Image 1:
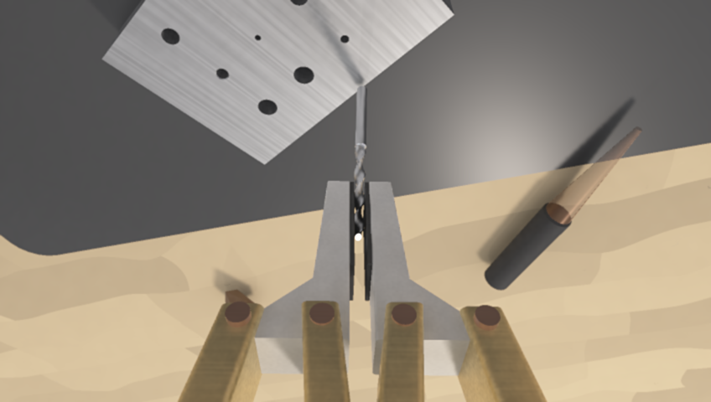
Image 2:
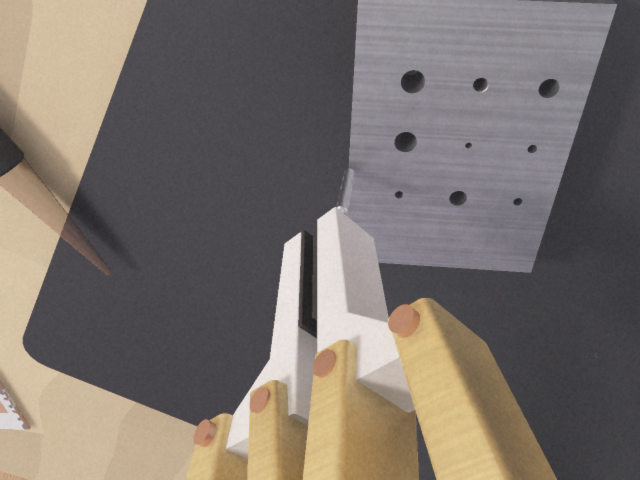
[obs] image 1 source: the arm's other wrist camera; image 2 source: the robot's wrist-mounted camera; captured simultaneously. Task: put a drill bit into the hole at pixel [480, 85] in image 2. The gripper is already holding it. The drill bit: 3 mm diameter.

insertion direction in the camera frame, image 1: [0.00, -0.75, 0.66]
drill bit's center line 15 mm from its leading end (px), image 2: (344, 197)
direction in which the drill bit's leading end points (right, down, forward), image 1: [0.03, -0.82, 0.58]
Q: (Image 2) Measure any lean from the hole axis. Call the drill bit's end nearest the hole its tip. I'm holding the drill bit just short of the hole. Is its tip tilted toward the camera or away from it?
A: Away from the camera.
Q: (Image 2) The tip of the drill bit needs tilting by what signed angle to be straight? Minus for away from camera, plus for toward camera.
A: +6°
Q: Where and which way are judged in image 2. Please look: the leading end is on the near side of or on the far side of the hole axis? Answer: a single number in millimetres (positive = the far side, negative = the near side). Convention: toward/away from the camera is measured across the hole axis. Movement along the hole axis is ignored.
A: +19
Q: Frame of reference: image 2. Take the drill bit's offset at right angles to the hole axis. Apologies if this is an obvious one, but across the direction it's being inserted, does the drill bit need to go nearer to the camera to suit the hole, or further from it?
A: nearer
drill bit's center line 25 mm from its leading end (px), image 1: (360, 153)
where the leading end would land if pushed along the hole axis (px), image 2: (349, 170)
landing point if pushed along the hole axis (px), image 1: (362, 86)
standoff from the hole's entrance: 2 mm
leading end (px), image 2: (349, 173)
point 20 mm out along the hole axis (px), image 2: (493, 119)
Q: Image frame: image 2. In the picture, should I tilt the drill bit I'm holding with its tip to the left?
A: Yes
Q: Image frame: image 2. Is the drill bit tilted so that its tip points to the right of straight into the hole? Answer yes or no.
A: yes
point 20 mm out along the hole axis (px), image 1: (209, 118)
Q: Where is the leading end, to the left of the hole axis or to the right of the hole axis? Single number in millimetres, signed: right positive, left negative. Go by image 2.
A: -36
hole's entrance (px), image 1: (222, 74)
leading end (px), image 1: (362, 89)
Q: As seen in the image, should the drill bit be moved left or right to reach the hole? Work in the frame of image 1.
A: Left
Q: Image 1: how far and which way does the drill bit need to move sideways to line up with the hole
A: 41 mm left
